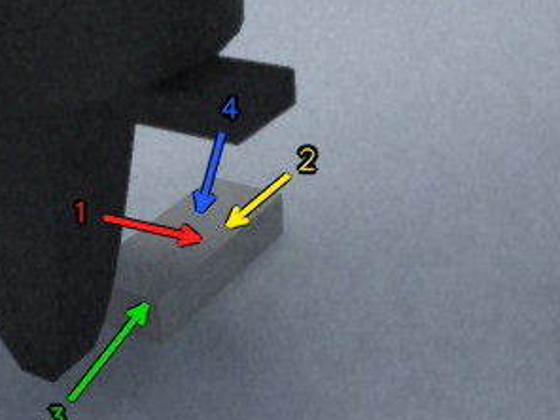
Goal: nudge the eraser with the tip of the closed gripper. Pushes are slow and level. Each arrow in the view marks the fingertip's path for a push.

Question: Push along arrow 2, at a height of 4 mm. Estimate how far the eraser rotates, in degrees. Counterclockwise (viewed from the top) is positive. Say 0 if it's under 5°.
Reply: 0
